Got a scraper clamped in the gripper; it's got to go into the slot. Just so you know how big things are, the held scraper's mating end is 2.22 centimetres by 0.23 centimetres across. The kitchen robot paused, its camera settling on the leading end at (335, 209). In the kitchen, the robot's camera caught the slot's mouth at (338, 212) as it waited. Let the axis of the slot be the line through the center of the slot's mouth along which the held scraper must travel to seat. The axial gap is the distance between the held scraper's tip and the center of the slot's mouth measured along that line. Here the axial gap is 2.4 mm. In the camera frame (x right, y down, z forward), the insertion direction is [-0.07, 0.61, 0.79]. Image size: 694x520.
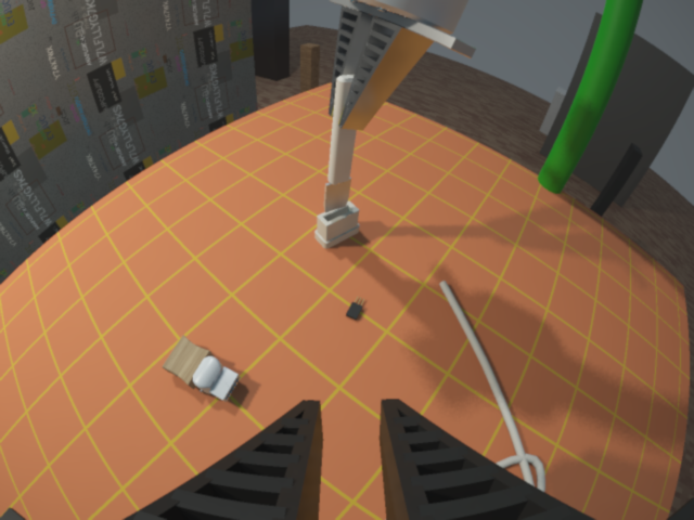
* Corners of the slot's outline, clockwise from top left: (323, 216), (348, 204), (353, 208), (328, 220)
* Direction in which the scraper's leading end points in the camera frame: [-0.10, 0.60, 0.80]
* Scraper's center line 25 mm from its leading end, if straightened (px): (336, 185)
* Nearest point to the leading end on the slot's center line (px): (338, 210)
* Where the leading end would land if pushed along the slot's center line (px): (335, 211)
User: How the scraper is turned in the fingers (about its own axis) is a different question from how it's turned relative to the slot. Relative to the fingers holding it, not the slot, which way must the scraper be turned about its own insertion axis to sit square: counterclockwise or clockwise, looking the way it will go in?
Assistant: Clockwise
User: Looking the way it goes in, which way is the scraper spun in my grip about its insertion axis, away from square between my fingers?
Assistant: Counterclockwise
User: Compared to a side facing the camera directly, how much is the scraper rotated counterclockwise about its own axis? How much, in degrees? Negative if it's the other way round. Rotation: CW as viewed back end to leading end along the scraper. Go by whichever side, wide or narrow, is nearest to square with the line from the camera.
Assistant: 34
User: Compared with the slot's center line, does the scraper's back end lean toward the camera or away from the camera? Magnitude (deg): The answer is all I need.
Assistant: 1 degree toward
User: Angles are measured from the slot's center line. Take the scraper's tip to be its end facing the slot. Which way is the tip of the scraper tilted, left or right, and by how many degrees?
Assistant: Left, 2 degrees
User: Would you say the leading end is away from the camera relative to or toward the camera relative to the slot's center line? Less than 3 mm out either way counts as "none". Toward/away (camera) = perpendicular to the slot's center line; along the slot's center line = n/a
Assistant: none
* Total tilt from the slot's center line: 2 degrees
